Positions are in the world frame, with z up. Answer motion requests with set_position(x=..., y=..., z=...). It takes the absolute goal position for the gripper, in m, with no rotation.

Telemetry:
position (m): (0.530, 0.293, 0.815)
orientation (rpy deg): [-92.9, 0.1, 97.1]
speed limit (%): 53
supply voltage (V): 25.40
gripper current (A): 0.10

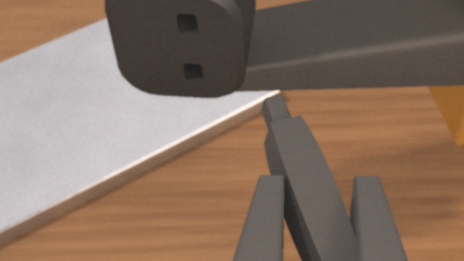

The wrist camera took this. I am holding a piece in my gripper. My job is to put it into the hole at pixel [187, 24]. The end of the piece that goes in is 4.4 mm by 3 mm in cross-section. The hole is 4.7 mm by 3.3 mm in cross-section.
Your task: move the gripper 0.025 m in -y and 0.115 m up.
set_position(x=0.530, y=0.268, z=0.930)
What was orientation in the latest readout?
[-92.9, 0.1, 97.1]
